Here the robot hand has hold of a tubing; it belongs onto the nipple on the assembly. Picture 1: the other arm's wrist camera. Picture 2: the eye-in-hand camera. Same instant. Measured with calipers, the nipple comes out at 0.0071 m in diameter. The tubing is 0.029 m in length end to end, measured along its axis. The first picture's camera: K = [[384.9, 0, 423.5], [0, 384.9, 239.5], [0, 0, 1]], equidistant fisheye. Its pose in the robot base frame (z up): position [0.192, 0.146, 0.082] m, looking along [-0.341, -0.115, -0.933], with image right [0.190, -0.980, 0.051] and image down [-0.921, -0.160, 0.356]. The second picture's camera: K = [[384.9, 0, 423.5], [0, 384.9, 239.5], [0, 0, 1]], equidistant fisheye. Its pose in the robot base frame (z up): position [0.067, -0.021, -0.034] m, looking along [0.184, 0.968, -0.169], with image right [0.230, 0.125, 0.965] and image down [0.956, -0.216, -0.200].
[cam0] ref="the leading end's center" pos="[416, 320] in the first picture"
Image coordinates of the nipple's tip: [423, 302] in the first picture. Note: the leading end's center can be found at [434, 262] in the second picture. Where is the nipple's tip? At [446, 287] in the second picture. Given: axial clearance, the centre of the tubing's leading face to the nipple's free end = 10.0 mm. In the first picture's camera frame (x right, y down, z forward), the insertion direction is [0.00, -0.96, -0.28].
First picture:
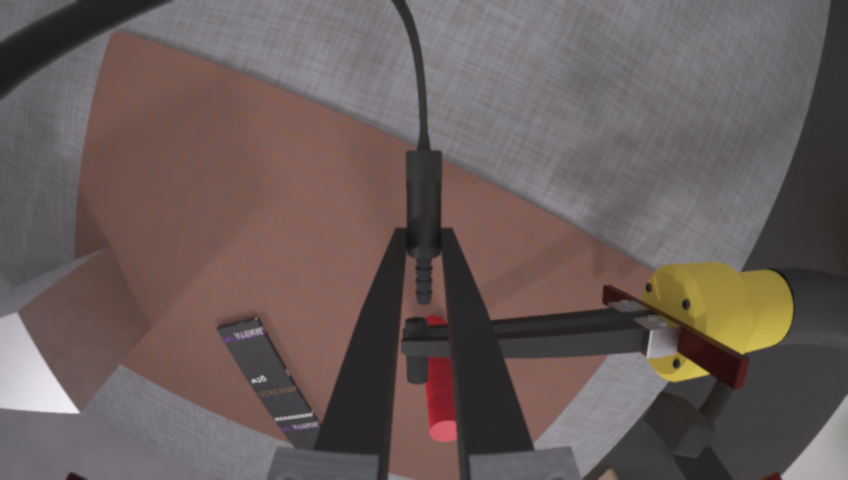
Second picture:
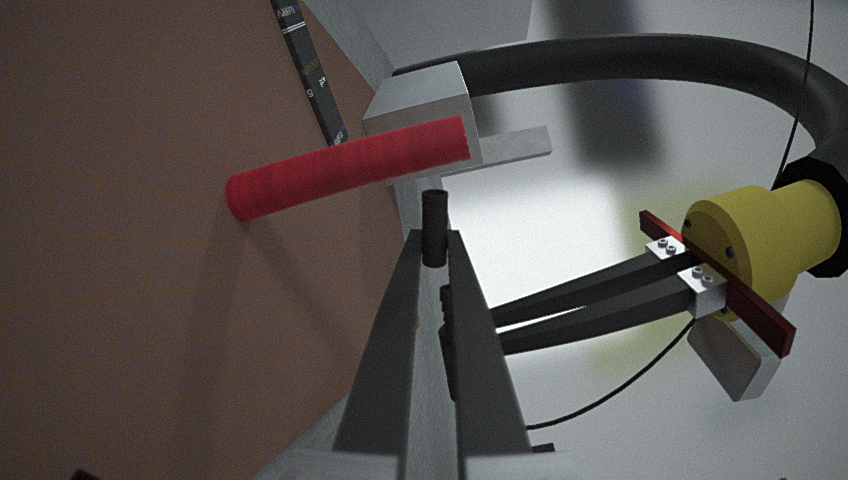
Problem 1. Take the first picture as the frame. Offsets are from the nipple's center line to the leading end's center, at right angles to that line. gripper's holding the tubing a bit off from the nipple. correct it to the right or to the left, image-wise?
to the right
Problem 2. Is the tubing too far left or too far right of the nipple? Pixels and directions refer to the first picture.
left
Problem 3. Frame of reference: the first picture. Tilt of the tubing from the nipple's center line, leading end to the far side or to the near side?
far side
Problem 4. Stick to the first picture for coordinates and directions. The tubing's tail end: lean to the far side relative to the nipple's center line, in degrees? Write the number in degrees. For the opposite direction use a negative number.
-9.7
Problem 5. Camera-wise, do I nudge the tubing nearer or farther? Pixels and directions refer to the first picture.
nearer
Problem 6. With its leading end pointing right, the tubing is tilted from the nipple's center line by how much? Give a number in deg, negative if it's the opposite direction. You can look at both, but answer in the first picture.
-0.7
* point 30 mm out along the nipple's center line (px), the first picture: [423, 362]
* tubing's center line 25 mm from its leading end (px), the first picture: [417, 372]
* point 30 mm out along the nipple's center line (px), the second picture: [434, 217]
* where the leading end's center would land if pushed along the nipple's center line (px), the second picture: [438, 284]
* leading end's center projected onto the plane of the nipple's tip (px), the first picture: [416, 299]
